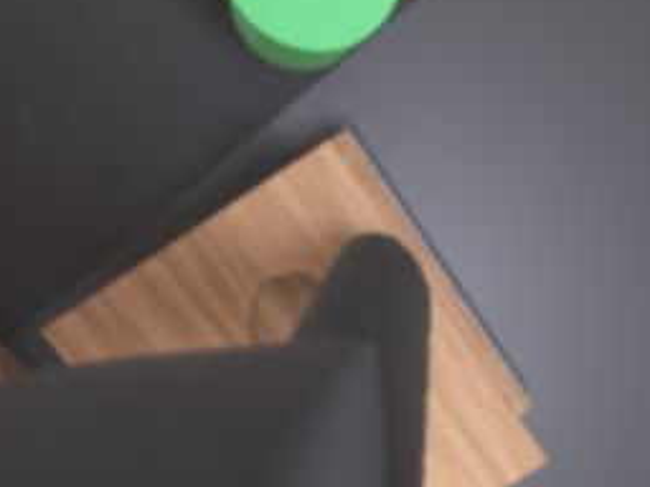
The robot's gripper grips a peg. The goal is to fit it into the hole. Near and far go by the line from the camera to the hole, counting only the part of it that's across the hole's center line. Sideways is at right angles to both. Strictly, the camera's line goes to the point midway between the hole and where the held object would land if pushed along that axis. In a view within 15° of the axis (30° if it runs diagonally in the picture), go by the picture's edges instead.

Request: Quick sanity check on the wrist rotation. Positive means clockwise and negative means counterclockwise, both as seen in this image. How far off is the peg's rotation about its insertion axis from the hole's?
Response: 21°
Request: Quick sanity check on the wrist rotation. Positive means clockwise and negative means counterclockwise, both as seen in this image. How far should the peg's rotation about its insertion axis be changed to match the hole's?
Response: -21°
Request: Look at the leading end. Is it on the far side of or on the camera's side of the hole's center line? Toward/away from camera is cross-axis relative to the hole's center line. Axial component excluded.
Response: camera's side
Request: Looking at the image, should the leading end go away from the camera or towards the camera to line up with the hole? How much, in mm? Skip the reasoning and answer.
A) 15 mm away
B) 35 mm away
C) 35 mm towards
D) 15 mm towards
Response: A
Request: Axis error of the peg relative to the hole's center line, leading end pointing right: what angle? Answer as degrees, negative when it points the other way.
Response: 0
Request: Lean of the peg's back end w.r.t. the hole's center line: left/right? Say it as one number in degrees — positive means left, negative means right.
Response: 0
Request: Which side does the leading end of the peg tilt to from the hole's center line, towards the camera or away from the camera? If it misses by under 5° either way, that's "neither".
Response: neither
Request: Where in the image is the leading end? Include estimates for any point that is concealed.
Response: (381, 299)
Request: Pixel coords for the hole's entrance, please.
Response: (315, 341)
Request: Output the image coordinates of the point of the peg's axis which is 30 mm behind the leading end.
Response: (371, 337)
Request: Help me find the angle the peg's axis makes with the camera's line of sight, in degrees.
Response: 14°
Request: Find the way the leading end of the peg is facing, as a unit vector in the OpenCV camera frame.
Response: [-0.07, -0.27, 0.96]
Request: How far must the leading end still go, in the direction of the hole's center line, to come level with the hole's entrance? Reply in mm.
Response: 2 mm
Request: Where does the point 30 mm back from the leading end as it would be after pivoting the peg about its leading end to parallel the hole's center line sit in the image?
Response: (372, 336)
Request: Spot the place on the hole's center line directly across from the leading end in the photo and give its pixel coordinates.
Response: (313, 345)
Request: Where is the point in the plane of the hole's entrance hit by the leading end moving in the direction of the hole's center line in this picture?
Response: (382, 297)
